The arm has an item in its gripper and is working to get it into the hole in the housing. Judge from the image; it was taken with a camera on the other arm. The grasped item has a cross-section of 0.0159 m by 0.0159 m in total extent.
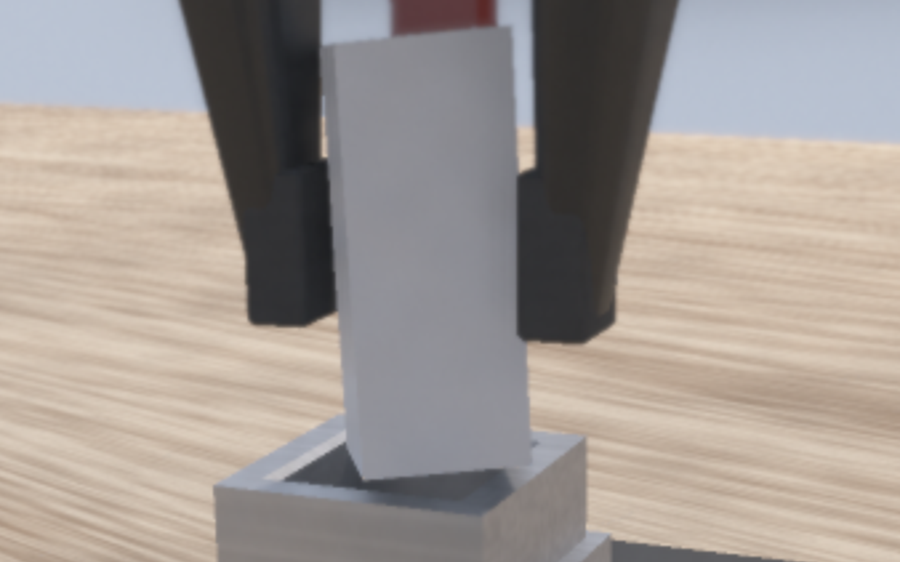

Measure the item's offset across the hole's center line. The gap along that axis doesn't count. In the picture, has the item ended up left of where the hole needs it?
No

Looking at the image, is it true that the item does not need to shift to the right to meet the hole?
Yes

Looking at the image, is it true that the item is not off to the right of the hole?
No

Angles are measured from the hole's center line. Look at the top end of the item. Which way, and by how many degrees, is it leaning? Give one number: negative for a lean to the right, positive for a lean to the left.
+2.2°

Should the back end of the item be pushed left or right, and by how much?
Right, 2.2°

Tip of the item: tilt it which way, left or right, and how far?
2.2° to the left

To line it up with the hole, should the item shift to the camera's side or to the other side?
the other side

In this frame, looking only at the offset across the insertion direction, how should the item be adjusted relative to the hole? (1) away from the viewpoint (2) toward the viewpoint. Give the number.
1

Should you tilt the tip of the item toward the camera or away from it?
away

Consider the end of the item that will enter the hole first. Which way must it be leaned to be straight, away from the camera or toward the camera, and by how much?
Away from the camera, 4.3°
